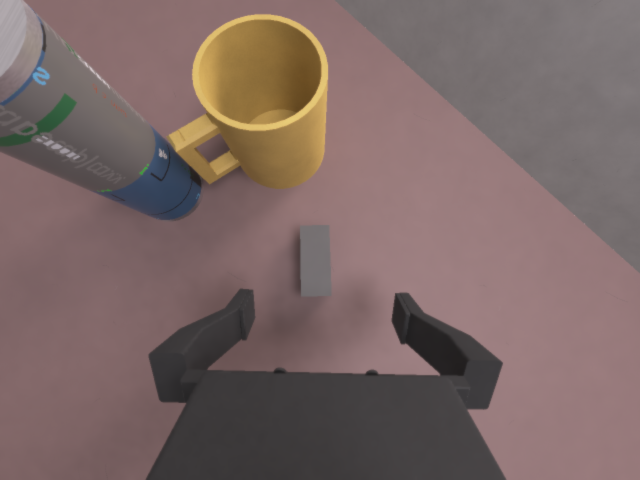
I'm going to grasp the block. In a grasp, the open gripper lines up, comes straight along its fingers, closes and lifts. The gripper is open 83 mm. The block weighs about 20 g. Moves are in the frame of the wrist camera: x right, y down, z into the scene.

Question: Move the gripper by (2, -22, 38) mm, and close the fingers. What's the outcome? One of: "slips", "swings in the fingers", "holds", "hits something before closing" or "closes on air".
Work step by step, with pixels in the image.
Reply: Open fingertips: (270, 262) and (381, 264)
Their height above the table: 12 mm
Way in: clear.
The fingers overlap it by 14 mm from their tips.
Width at the pads: 21 mm
Once gripped, the pads press on it head-on.
Weight: about 20 g
Center of mass: (315, 261)
The pads can hold that.
Answer: holds
